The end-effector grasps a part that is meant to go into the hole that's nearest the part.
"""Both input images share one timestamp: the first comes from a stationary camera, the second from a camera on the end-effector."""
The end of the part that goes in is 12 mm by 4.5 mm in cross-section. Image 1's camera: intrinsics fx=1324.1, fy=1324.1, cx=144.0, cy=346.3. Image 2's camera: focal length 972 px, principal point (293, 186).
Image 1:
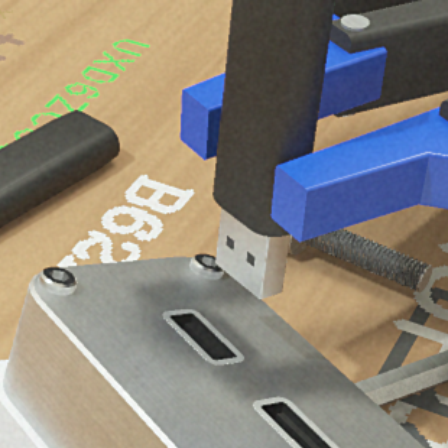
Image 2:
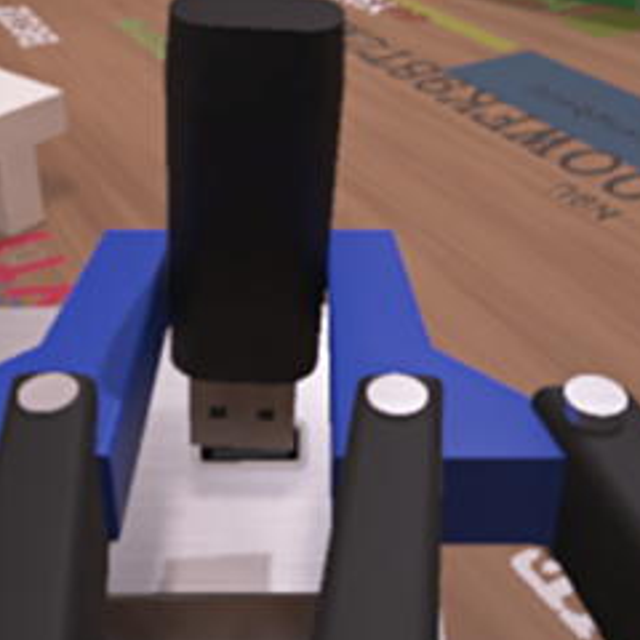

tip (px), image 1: (248, 278)
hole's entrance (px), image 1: (202, 336)
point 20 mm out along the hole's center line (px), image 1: (242, 228)
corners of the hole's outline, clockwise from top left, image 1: (168, 315), (192, 312), (238, 357), (213, 361)
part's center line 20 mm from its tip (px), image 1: (262, 165)
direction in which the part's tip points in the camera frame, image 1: [-0.06, 0.81, 0.58]
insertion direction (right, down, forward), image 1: [-0.28, 0.81, 0.51]
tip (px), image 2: (241, 434)
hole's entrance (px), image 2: (250, 443)
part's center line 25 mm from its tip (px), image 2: (248, 263)
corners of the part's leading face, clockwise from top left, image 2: (192, 417), (293, 422), (292, 451), (188, 446)
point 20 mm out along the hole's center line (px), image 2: (241, 352)
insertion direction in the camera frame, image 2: [0.02, 0.70, 0.71]
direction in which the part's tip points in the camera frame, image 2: [-0.05, 0.84, 0.54]
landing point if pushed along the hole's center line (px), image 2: (246, 479)
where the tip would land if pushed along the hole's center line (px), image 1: (227, 334)

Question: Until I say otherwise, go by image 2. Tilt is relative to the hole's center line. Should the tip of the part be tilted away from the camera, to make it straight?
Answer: Yes

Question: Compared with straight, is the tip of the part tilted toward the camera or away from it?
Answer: The tip is tilted 12° toward the camera.

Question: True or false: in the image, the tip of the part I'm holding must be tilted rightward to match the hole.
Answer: True

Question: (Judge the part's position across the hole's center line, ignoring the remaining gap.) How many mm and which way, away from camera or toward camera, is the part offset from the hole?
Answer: 4.9 mm toward the camera.

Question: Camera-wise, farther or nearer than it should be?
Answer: Nearer

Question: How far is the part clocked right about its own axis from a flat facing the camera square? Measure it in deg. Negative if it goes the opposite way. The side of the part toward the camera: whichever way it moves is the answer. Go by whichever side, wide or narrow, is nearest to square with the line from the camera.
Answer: -2
